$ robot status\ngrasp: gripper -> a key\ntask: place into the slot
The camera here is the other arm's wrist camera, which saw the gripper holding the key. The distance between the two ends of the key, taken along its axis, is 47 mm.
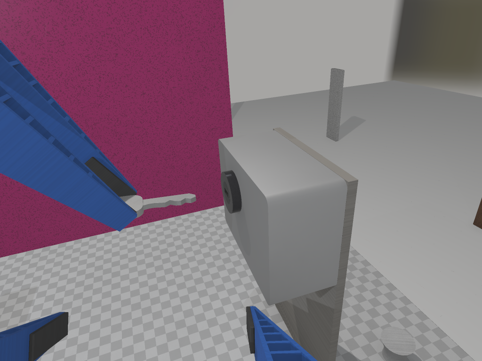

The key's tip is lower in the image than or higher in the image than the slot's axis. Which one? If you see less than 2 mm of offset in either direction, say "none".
none
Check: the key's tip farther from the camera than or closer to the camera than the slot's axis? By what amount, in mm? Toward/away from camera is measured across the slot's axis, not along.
Unclear from this view: somewhere between 2 mm closer and 11 mm farther. A closer look or another angle would help.
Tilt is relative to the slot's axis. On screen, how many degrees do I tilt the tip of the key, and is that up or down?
4°, up
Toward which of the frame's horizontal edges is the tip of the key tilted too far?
Toward the bottom edge
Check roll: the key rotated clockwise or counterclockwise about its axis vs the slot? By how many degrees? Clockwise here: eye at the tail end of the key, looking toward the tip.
Can't tell exactly from this view: probably between 19 degrees clockwise and 17 degrees counterclockwise. A closer look or another angle would help.
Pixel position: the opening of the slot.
(226, 192)
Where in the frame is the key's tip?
(195, 197)
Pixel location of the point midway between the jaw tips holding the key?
(128, 209)
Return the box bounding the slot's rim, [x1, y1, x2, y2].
[224, 187, 228, 198]
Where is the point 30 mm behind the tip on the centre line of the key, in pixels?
(138, 205)
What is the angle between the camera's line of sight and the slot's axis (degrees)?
79 degrees
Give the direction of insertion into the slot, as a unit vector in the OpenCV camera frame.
[0.95, -0.19, 0.25]
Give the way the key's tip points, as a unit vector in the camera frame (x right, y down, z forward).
[0.96, -0.13, 0.26]
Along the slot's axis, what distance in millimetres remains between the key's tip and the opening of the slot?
17 mm
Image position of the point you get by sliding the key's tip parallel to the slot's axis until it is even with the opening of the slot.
(226, 191)
